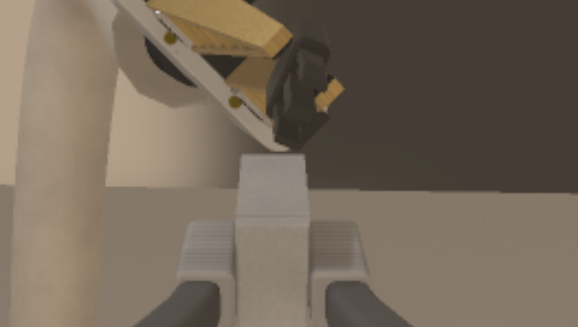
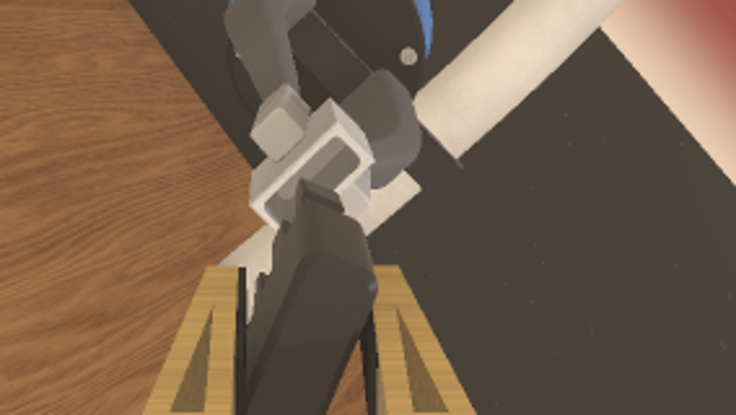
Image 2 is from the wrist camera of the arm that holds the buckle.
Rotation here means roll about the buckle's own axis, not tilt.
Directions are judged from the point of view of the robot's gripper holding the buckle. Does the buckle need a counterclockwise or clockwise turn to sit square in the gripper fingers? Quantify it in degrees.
Counterclockwise, 23°
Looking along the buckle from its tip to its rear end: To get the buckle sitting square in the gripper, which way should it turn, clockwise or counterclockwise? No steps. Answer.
Clockwise
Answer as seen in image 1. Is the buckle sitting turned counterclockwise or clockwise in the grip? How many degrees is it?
Counterclockwise, 23°
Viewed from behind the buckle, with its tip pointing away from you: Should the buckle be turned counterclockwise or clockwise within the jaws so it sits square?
Counterclockwise
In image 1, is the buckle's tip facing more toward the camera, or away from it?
Toward
